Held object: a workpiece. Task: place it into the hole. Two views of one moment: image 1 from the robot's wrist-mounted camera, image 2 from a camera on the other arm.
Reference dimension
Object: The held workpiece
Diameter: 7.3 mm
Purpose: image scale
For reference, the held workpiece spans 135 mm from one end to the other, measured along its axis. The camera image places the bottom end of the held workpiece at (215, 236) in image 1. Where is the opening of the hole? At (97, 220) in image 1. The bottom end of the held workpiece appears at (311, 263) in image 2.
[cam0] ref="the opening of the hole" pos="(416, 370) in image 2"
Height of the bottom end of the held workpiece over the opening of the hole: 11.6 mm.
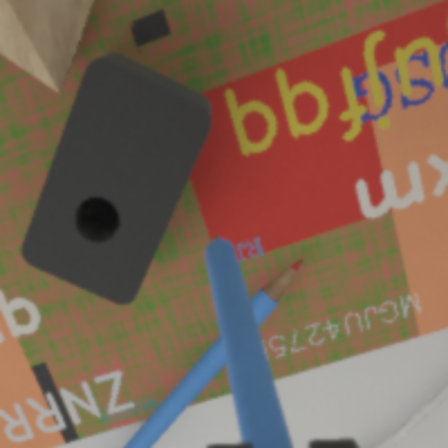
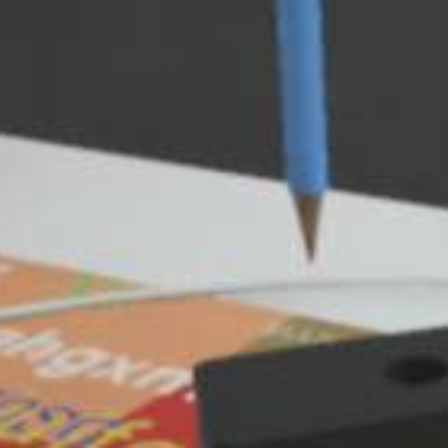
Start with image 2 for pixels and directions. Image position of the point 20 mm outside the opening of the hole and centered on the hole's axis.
(413, 263)
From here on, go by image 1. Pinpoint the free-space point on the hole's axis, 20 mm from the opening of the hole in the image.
(87, 238)
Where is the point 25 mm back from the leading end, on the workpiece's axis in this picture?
(223, 268)
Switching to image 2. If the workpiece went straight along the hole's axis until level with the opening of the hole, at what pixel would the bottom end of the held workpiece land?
(314, 319)
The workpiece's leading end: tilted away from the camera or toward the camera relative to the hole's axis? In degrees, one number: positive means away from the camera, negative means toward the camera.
-5
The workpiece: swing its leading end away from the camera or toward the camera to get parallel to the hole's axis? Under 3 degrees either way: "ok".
away
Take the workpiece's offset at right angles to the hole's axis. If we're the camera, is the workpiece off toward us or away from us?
away from us
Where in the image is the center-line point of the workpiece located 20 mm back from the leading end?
(306, 159)
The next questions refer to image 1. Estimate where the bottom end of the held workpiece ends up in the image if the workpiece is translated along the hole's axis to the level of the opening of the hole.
(215, 225)
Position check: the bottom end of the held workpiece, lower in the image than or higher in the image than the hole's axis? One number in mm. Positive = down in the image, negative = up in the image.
+1.2
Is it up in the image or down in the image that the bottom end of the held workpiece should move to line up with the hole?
up
